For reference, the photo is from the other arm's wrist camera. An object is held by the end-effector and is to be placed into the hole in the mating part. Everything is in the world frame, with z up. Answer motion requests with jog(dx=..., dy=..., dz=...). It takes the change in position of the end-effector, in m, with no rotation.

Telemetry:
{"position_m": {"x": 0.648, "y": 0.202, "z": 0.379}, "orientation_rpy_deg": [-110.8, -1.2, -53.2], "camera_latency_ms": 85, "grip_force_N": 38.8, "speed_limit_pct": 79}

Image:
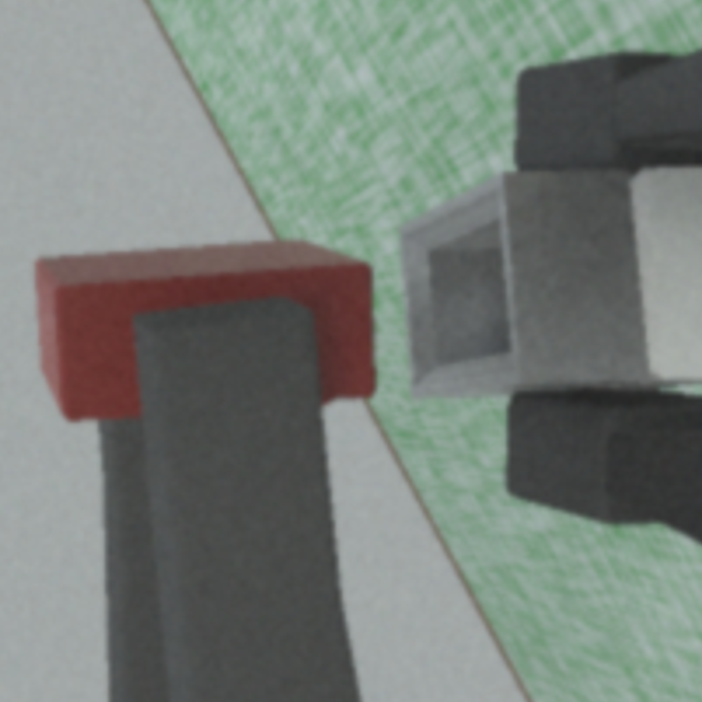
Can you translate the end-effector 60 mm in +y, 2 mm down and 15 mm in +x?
jog(dx=0.015, dy=0.060, dz=-0.002)
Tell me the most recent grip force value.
38.8 N
